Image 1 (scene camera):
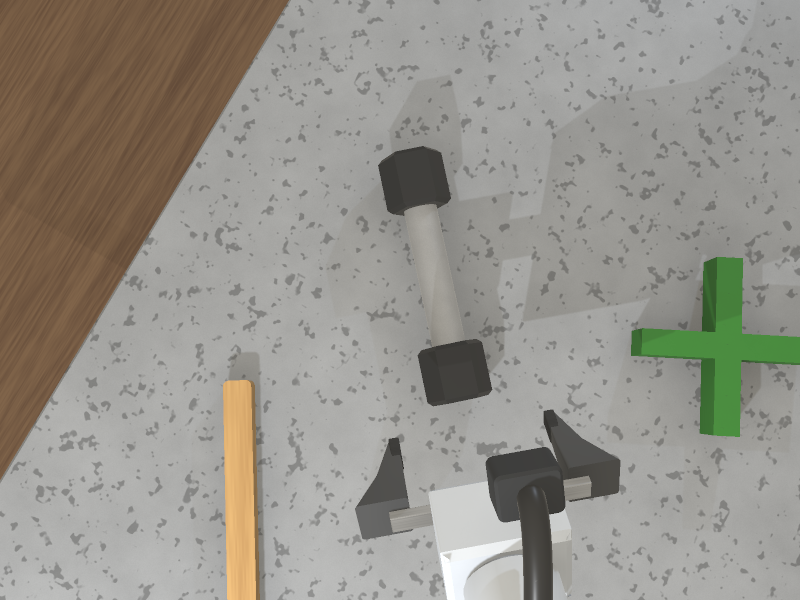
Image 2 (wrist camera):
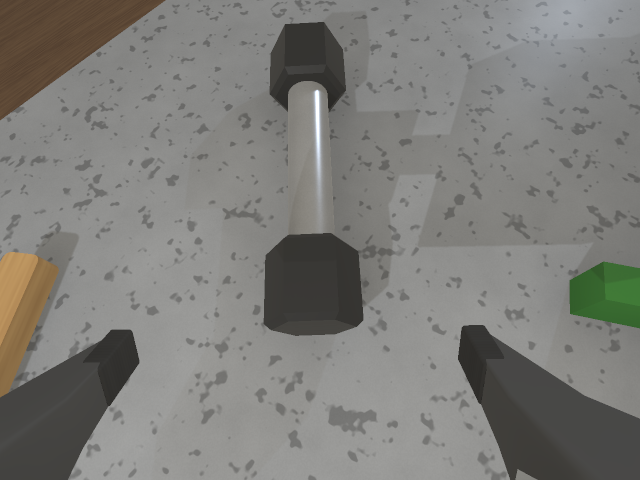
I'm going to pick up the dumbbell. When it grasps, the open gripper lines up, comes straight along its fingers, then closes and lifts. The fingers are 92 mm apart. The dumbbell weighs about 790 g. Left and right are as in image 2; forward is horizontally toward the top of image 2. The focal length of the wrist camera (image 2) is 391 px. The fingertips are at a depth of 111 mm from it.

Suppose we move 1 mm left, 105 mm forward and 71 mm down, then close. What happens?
It's held firmly, and lifts cleanly.

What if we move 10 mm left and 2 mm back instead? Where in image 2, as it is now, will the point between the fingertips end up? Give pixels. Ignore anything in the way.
(260, 350)

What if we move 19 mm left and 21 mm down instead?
(245, 354)
